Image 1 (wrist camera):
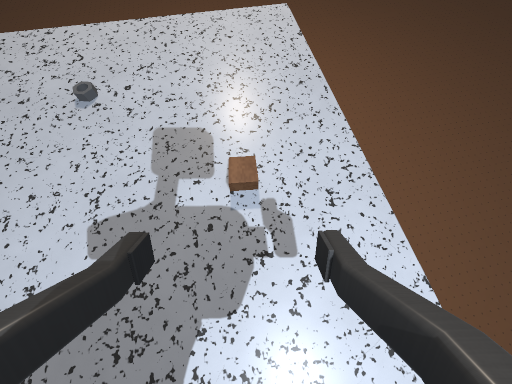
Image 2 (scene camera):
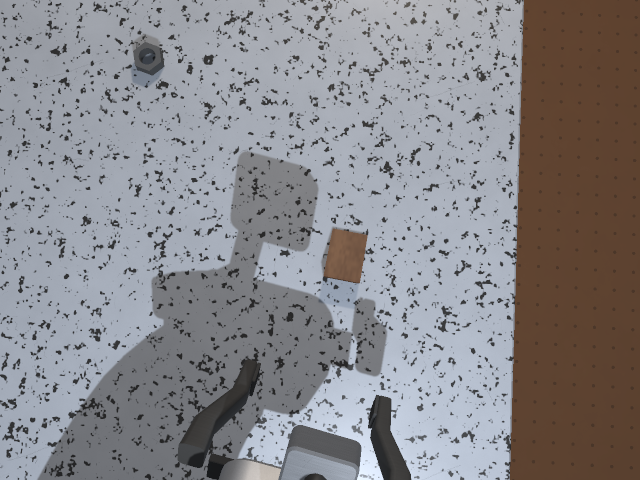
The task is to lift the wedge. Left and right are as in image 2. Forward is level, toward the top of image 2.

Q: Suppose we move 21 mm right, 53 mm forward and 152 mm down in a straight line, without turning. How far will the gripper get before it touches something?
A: About 118 mm
